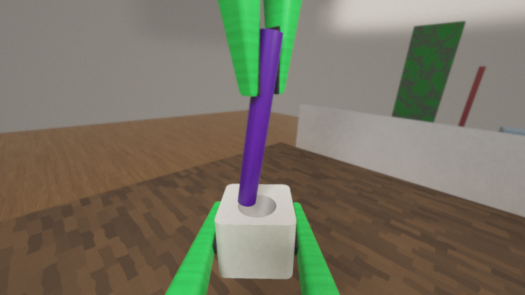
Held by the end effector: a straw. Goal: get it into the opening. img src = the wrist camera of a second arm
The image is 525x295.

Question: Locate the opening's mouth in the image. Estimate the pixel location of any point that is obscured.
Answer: (257, 205)
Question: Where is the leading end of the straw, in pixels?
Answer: (246, 200)
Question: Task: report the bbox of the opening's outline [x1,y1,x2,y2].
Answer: [237, 194, 276, 217]
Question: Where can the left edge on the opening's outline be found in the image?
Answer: (237, 205)
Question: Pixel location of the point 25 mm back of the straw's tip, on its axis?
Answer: (253, 156)
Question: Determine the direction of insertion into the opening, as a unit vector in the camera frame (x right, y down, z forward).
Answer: [0.00, 0.95, 0.32]
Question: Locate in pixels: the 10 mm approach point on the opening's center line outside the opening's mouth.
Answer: (257, 187)
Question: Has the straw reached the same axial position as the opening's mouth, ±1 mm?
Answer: Yes
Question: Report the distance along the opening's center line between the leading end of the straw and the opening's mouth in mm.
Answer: 0.8 mm
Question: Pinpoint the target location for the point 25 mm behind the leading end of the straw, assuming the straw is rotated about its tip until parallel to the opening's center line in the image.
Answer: (245, 154)
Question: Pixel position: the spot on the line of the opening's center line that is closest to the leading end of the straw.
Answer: (257, 203)
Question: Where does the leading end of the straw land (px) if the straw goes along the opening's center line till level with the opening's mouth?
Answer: (246, 202)
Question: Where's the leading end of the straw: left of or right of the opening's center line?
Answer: Left
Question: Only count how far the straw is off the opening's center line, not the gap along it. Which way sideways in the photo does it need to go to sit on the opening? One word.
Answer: right
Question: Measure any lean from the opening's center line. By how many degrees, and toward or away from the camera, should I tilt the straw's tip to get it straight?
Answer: 3 degrees, toward the camera.
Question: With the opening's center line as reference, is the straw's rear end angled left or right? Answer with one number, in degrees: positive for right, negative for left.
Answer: 8
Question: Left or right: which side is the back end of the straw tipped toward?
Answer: Right
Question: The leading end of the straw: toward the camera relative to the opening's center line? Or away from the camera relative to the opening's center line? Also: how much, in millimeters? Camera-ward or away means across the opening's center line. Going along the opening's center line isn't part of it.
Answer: 2.7 mm away
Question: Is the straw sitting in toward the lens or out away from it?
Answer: out
